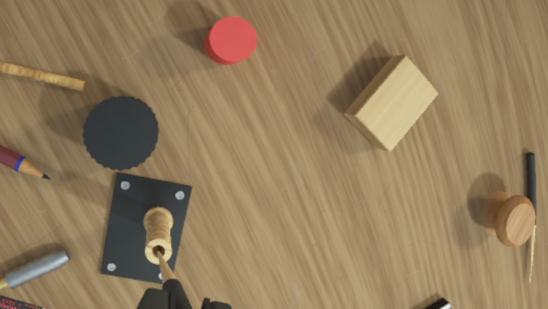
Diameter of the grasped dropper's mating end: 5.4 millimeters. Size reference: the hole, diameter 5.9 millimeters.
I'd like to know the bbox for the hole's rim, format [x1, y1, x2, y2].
[151, 245, 165, 258]
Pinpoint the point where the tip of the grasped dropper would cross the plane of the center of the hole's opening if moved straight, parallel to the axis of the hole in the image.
[158, 251]
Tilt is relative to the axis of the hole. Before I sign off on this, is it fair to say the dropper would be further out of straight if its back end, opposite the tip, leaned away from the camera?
No
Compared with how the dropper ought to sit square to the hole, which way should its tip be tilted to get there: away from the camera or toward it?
Toward it
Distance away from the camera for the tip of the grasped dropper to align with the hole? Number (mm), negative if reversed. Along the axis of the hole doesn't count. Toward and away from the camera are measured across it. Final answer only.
0.1
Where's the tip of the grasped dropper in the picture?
[158, 252]
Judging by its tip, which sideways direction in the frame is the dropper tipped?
Left
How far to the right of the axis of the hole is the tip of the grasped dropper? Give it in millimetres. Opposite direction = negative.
0.0
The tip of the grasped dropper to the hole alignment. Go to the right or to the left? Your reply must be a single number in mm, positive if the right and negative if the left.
0.0
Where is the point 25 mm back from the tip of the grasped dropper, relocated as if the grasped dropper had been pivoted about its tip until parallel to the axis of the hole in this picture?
[158, 274]
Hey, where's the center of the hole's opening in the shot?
[158, 251]
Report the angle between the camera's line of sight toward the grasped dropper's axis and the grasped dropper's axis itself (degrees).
15
